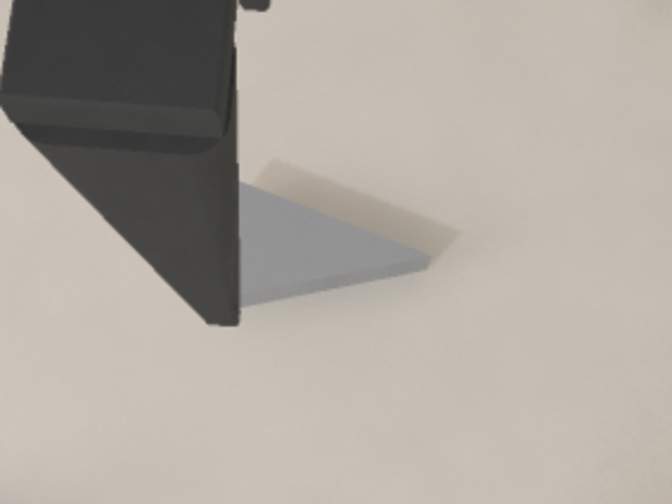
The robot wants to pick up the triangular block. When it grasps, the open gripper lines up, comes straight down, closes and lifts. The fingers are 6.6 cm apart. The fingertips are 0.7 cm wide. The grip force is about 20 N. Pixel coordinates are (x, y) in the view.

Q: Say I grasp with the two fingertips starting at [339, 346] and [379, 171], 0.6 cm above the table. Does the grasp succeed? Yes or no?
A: Yes
